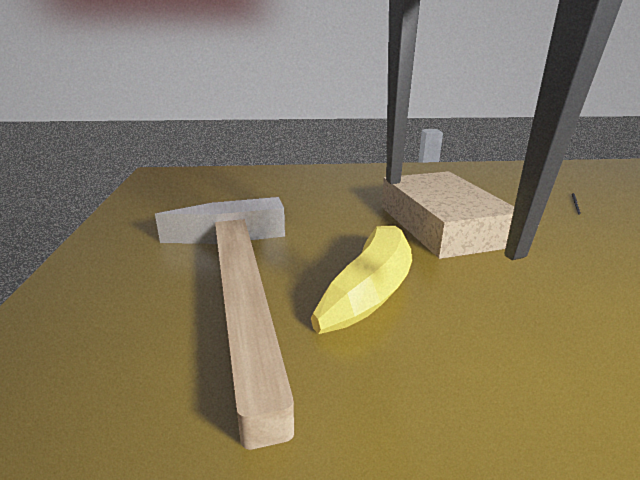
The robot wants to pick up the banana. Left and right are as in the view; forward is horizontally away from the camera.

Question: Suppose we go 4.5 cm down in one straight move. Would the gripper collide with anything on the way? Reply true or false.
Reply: true
